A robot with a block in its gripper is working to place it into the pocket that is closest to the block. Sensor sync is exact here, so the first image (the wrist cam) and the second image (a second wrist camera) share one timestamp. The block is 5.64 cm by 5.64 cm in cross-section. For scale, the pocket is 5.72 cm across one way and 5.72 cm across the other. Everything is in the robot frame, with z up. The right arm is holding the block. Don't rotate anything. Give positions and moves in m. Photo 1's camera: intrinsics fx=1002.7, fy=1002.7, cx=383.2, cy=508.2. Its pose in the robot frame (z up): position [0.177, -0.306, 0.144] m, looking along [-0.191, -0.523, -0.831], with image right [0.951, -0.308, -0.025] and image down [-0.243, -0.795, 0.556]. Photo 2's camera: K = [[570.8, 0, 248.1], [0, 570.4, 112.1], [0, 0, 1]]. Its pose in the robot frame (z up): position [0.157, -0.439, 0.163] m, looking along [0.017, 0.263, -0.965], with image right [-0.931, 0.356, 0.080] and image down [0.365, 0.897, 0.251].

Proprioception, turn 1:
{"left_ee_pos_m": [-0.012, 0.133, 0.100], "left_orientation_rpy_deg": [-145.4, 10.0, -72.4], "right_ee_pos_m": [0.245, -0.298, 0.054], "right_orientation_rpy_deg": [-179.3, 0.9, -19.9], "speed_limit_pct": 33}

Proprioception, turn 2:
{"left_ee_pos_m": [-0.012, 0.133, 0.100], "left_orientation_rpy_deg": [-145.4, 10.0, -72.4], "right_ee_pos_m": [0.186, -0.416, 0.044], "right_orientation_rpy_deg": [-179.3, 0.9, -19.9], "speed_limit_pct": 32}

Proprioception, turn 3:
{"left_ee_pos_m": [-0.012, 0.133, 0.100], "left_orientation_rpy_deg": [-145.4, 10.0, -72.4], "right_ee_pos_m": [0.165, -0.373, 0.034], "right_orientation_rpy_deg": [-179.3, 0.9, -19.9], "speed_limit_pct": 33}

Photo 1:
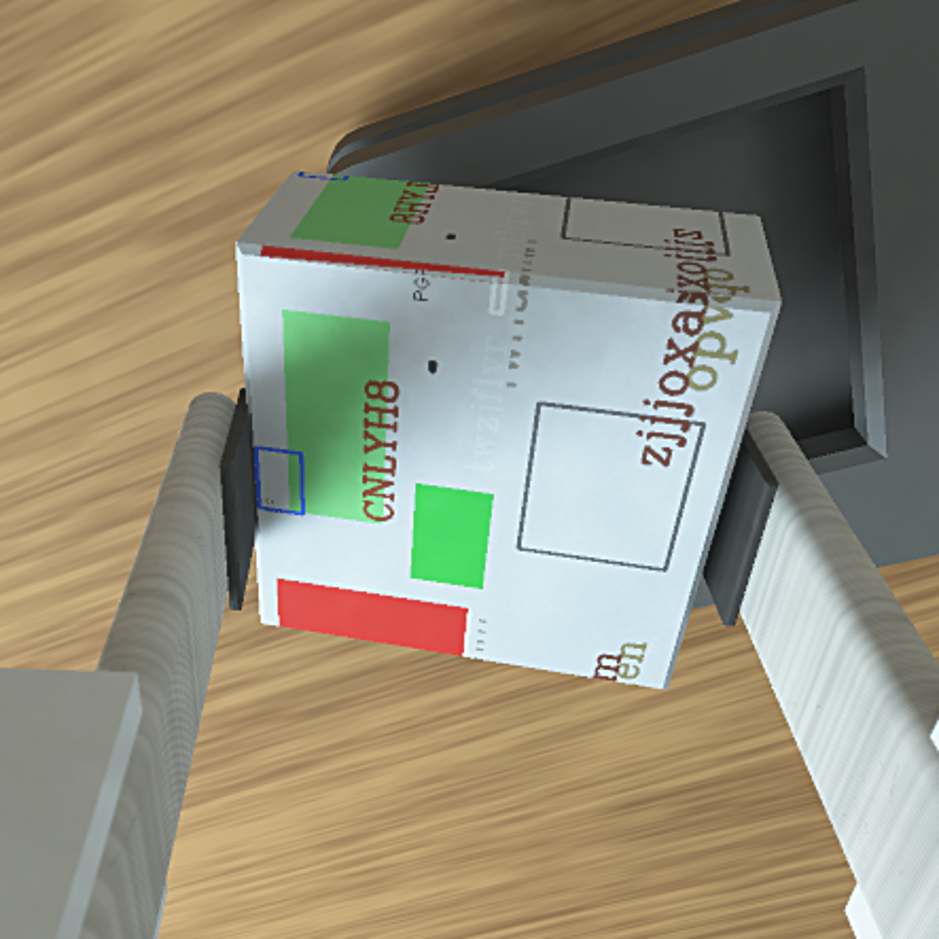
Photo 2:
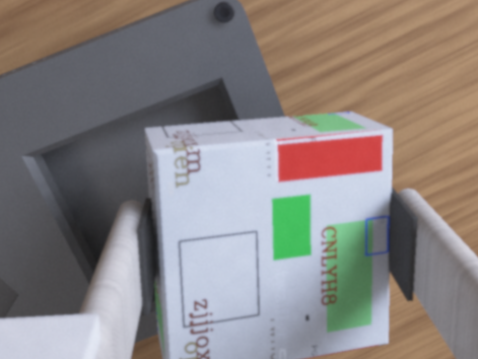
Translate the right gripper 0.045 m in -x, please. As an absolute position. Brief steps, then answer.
Now at [0.165, -0.373, 0.034]
Move by [-0.045, 0.000, 0.000]
x: 0.165 - 0.045 = 0.120
y: -0.373 + 0.000 = -0.373
z: 0.034 + 0.000 = 0.034
=> [0.120, -0.373, 0.034]
